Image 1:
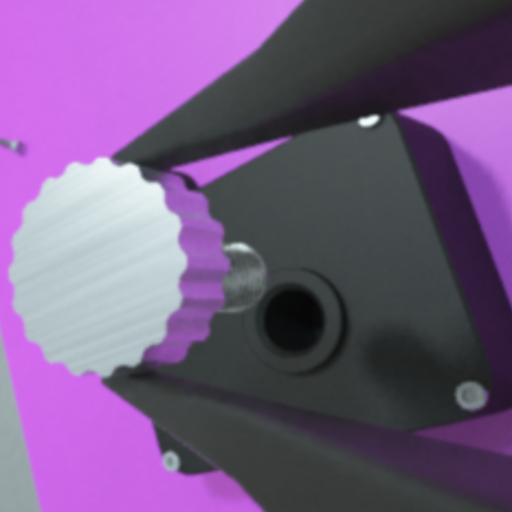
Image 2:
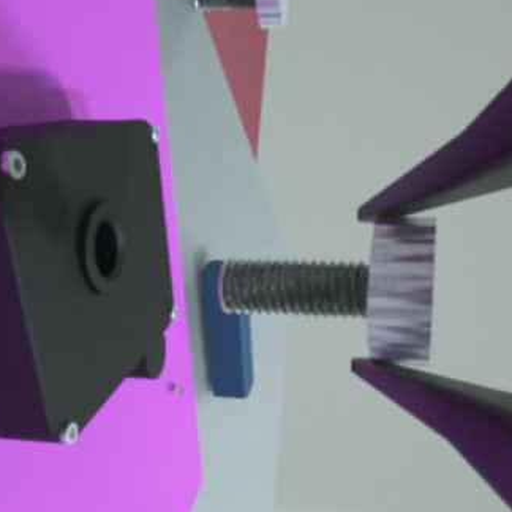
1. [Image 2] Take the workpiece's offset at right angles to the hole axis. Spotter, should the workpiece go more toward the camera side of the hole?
No
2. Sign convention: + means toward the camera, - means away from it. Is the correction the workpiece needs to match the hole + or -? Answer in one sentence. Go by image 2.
The correction is -.
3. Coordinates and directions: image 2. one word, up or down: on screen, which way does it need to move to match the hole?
up
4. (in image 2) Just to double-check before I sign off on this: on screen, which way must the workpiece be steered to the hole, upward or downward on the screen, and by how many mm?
Upward, 9.9 mm
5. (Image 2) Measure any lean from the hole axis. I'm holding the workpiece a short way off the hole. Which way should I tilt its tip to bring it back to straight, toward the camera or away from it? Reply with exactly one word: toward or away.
toward
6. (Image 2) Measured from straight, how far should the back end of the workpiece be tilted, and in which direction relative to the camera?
7°, away from the camera
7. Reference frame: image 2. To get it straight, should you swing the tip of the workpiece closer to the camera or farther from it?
closer
